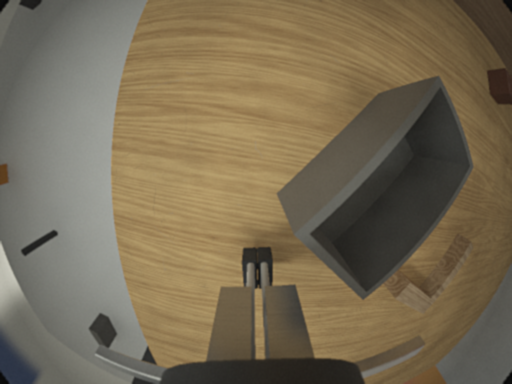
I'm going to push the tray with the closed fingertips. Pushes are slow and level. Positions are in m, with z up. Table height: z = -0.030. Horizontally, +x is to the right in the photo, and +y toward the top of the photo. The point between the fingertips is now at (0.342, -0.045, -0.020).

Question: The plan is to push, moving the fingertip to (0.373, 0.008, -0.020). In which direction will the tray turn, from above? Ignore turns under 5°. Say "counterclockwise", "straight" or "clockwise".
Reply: clockwise
